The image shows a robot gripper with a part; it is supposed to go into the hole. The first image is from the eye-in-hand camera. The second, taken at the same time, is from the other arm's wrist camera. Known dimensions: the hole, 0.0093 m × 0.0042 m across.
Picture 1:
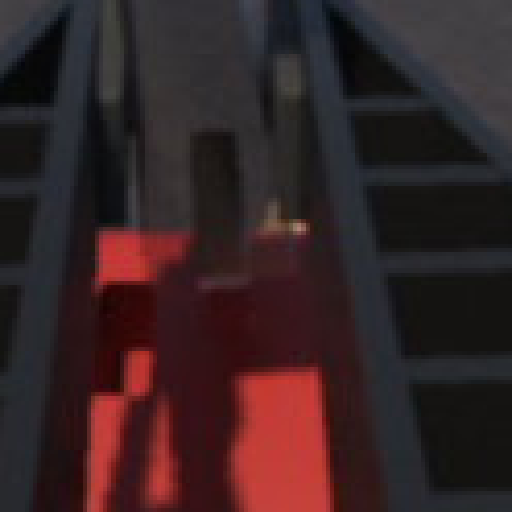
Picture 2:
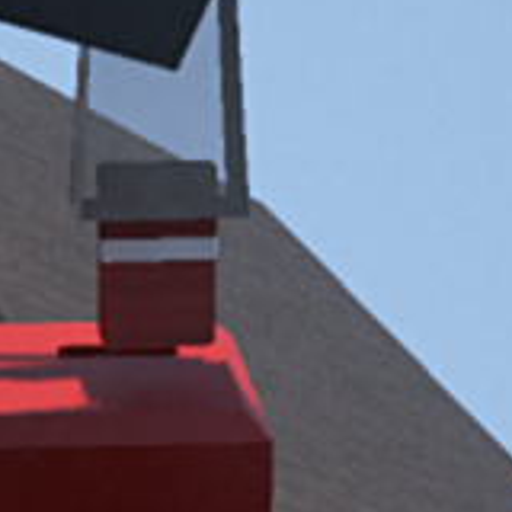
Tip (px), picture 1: [230, 286]
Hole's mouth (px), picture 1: [122, 337]
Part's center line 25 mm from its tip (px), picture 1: [196, 63]
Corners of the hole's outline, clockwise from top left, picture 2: [57, 344], [176, 342], [179, 355], [57, 358]
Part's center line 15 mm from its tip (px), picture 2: [156, 130]
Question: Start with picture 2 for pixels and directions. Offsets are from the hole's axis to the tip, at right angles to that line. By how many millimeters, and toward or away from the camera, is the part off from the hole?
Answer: 7.6 mm toward the camera.
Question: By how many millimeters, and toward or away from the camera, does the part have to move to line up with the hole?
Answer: 7.6 mm away from the camera.
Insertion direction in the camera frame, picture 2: [0.02, 0.94, 0.35]
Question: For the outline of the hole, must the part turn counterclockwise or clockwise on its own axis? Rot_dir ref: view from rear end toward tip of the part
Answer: Clockwise
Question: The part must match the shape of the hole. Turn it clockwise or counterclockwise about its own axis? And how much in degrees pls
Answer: Clockwise, 5 deg
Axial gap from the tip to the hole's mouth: 2.4 mm
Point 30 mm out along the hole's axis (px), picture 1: [62, 73]
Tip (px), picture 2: [156, 343]
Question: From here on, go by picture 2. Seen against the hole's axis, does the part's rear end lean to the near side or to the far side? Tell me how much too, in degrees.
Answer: 0 deg
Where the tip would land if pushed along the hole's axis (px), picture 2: [156, 375]
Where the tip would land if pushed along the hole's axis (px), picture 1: [233, 305]
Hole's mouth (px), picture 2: [117, 350]
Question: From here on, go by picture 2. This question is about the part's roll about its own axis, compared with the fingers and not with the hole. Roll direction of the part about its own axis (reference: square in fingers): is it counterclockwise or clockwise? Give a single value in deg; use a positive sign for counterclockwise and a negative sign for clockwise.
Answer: 0
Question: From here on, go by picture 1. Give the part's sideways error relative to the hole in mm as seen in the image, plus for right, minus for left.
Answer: +8.1 mm
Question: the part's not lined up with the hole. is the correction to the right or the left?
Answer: to the left
